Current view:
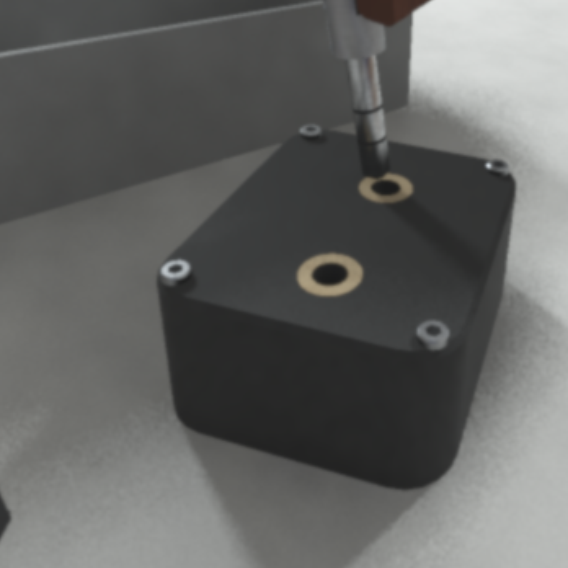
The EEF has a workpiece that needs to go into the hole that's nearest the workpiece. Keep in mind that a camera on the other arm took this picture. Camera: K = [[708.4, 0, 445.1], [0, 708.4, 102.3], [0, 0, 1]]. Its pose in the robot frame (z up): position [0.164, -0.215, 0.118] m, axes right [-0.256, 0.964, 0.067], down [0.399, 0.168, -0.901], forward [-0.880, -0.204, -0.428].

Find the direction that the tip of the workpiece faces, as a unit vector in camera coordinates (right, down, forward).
[0.08, 0.91, 0.41]

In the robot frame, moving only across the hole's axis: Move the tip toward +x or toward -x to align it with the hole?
+x

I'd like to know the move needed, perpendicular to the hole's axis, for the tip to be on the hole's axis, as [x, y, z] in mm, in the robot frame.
[1.0, 2.6, 0.0]

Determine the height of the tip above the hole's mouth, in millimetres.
2 mm

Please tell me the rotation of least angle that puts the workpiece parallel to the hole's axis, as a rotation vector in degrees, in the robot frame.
[-9, -1, 0]

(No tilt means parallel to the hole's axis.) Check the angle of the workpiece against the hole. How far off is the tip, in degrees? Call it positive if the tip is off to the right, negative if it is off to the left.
+9°

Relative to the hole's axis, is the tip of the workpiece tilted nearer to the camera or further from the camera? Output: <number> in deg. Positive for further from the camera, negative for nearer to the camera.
-1

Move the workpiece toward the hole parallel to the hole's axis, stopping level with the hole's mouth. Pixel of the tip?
(376, 183)

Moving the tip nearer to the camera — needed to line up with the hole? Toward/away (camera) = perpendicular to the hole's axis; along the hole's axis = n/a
Yes

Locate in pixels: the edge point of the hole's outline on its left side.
(370, 187)

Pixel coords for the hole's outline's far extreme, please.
(386, 179)

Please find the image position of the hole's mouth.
(385, 187)

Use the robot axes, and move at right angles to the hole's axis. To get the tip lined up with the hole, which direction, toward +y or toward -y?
+y

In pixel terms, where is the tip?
(376, 174)

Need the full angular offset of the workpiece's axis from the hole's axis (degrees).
9 degrees
